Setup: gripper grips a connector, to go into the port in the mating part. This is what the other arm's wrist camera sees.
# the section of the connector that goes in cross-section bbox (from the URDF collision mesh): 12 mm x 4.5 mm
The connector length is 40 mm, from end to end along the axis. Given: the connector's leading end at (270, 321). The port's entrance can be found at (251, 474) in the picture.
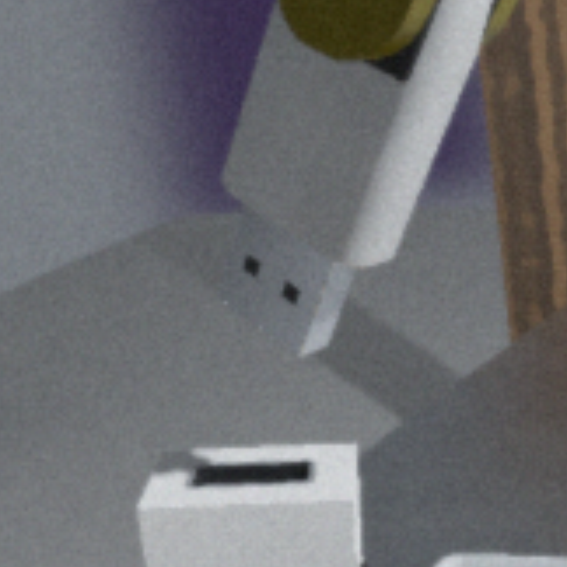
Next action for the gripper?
Swing the connector's tail end 18 degrees to the left and 17 degrees further from the camera, pivoting on its tip. Roll it 36 degrees anticlockwise, as seen from its tail end. Shift the connector 3.3 mm to the left and 2.3 mm further from the camera. Then slide it straight in.

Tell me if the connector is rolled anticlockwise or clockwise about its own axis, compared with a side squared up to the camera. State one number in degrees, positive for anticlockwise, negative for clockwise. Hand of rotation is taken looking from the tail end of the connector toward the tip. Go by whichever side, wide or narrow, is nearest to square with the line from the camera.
-33

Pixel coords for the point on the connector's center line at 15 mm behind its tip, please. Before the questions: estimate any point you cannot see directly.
(313, 192)

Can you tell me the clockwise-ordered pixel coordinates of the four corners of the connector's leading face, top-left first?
(214, 297), (244, 287), (328, 347), (299, 358)

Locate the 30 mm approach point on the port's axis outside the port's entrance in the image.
(229, 201)

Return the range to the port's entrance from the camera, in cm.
11.8 cm

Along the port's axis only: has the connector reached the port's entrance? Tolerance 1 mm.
no

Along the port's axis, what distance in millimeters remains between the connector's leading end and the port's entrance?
17.7 mm

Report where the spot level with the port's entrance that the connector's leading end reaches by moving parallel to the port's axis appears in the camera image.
(282, 479)

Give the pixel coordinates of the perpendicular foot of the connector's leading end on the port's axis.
(238, 318)

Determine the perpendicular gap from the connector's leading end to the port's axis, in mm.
4.0
